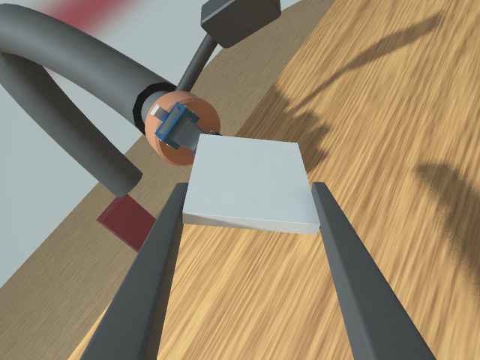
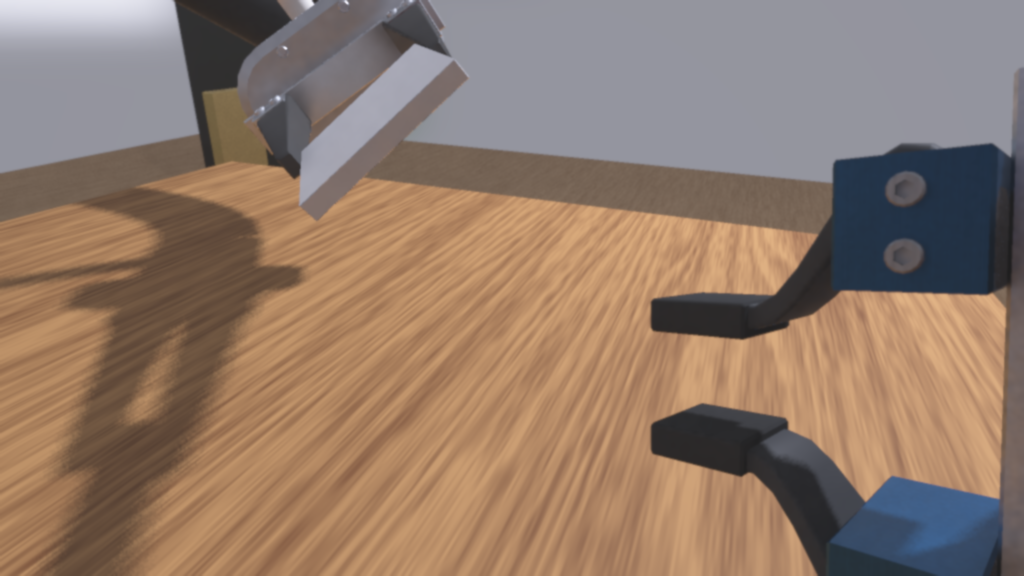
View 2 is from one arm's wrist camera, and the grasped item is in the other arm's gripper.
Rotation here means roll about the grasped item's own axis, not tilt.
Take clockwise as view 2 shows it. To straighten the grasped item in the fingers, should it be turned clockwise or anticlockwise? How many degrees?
Clockwise, 7°
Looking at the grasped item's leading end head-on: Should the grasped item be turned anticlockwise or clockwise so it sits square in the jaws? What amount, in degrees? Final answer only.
Clockwise, 7°
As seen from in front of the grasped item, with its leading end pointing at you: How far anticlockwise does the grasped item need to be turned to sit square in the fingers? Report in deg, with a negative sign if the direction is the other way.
-7
